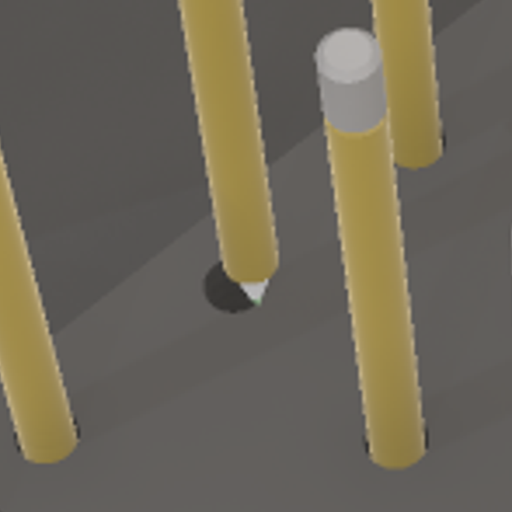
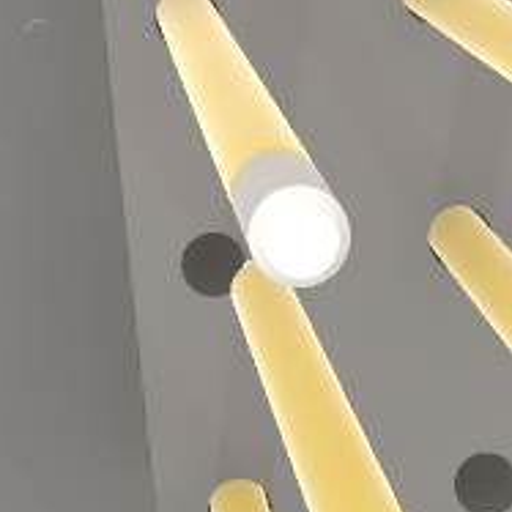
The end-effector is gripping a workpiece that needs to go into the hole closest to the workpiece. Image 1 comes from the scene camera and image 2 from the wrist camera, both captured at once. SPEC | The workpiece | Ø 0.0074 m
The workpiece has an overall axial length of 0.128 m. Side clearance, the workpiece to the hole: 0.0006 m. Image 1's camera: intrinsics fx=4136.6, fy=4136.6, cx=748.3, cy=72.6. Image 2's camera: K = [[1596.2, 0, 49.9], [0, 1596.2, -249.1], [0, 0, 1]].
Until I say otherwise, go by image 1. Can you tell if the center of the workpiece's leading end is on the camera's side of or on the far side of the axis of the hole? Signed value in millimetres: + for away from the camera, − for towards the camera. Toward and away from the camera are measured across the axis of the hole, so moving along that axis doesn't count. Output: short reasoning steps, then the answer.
Image 1: leading end at (257, 302), hole at (235, 285)
Image 2: leading end at (248, 262), hole at (213, 264)
Let g be the gap along the axis, d the offset away from image 1's camera, and s the offset to the right in image 1
s ≈ 2.5 mm
In image 1 it looks -2.8 mm out along the axis: 0.5 g + 0.87 d = -2.8
In image 2 it looks 1.0 mm out along the axis: 0.32 g - 0.65 d - 0.69 s = 1.0
Solving: g = 0.9 mm, d = -3.7 mm
So: -3.7
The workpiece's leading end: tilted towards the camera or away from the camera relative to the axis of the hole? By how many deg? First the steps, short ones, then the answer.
If it were straight, the workpiece would be seen about 30° from end-on
It's seen about 29° from end-on
Its tail end leans 30 - 29 = 1° towards the camera, so its leading end points away from the camera
So: 1° away
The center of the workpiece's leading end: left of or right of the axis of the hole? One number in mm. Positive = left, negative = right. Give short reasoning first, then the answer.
Leading end at (257, 302), hole at (235, 285)
Gap along the axis ≈ 1.0 mm
Pushed straight in, it lands at (257, 305)
Its miss has a component of 18.7 px right
Scale that way ≈ 7.5 px/mm
Offset = 18.7 / 7.5 = 2.5 mm
So: -2.5
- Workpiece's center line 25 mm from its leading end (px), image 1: (242, 208)
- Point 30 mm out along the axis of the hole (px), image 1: (214, 170)
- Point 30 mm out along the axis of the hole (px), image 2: (241, 350)
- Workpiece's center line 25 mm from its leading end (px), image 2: (277, 330)
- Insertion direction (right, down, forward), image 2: [0.00, 0.00, 1.00]
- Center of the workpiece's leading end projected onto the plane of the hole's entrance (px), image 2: (247, 260)
